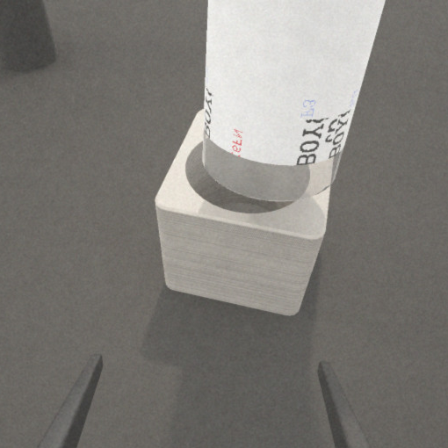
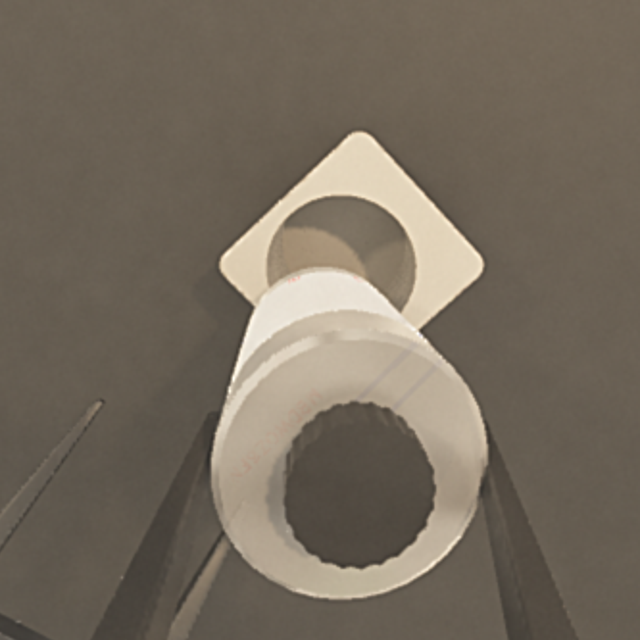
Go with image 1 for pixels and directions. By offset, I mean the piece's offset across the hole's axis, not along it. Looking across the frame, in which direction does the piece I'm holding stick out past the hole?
To the right.
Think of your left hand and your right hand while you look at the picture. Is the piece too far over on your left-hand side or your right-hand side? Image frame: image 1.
It's too far over on the right-hand side.
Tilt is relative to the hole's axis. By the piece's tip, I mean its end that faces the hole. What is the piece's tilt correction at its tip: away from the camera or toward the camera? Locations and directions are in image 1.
The tip needs 9° away from the camera.
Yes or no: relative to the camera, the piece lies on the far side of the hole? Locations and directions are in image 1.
No
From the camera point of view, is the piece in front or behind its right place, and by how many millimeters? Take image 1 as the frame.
In front, 24.5 mm
